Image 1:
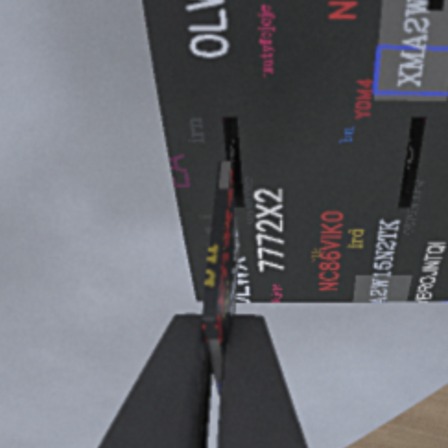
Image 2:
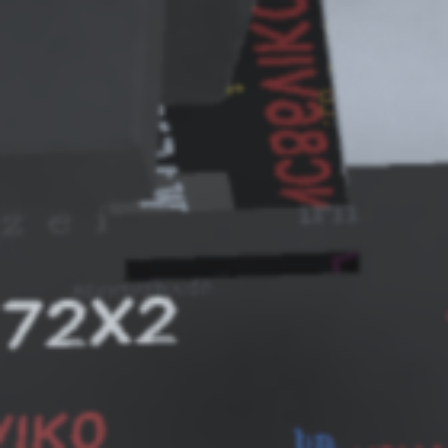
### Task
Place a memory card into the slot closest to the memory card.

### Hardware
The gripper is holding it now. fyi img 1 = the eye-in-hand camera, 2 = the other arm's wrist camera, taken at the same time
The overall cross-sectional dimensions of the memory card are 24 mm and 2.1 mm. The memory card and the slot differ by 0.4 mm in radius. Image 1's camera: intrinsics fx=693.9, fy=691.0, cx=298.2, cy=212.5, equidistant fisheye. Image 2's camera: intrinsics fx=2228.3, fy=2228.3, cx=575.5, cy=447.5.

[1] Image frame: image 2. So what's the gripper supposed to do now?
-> It's lined up and straight, so push it straight in.

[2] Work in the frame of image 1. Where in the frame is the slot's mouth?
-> [234, 164]

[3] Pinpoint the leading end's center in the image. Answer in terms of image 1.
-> [229, 208]

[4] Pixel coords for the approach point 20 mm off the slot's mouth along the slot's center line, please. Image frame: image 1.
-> [226, 244]

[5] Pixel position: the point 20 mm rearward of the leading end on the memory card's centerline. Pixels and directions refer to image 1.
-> [222, 298]

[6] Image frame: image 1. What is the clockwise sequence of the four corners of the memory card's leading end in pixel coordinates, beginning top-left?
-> [218, 160], [231, 160], [239, 249], [229, 249]

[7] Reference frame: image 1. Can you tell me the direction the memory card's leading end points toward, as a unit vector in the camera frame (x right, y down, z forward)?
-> [0.00, -0.74, 0.67]

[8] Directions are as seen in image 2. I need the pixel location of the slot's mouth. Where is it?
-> [242, 266]

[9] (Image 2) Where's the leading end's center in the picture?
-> [230, 202]

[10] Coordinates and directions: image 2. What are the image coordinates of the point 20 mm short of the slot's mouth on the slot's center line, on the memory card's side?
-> [217, 151]

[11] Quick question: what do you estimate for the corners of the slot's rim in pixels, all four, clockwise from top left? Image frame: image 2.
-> [125, 259], [359, 250], [359, 273], [123, 281]

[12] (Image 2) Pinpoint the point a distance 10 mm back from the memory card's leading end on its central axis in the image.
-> [217, 142]

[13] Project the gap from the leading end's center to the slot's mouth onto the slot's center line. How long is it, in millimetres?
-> 11.5 mm

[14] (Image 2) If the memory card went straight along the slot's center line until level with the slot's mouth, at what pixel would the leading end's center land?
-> [243, 266]

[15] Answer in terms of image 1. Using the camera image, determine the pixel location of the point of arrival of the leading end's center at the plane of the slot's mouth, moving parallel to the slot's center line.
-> [234, 164]
